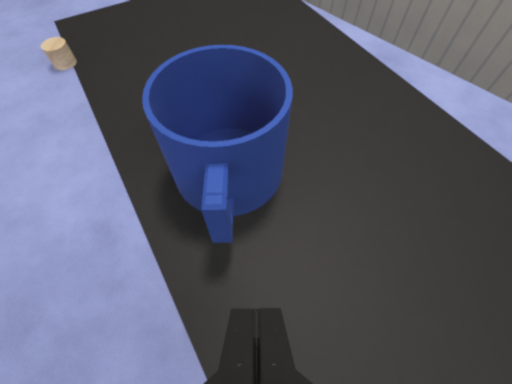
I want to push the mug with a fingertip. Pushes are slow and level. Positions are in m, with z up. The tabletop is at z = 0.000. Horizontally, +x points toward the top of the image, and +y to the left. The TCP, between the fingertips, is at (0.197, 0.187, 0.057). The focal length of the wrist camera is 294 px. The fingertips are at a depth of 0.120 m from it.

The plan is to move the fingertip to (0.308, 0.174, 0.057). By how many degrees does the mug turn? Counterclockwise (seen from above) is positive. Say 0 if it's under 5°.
21

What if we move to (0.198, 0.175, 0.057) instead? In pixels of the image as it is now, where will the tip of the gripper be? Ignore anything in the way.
(285, 331)

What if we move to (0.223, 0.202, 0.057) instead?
(221, 268)

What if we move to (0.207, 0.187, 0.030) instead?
(256, 316)

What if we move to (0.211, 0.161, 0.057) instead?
(316, 297)

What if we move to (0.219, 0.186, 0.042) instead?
(258, 286)

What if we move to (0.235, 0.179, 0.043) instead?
(272, 255)
